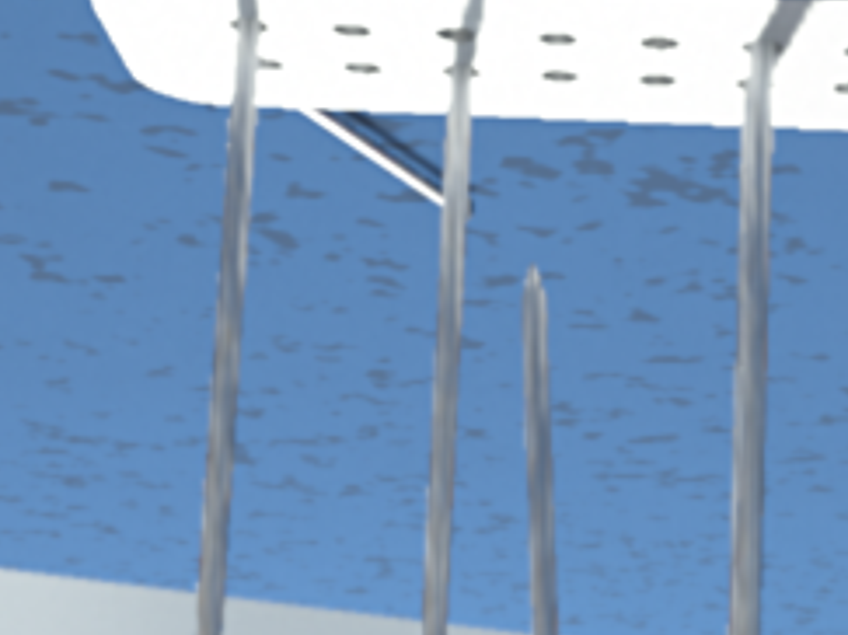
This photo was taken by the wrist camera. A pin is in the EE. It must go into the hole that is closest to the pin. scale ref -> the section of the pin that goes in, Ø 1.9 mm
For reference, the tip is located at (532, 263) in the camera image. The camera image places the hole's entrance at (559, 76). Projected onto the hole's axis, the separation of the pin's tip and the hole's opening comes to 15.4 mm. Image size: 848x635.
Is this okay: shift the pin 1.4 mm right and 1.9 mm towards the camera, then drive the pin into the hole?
No. That move goes the wrong way. Swing the pin's tail end 4° left and 3° away from the camera, pivoting on its tip. Move the pin 1.4 mm right and 1.9 mm away from the camera. Then slide it straight in.
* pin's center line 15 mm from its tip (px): (539, 459)
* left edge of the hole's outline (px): (538, 75)
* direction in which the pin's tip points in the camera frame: [-0.05, -0.97, 0.22]
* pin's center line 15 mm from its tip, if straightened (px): (524, 461)
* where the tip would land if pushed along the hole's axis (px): (541, 66)
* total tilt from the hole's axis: 5°
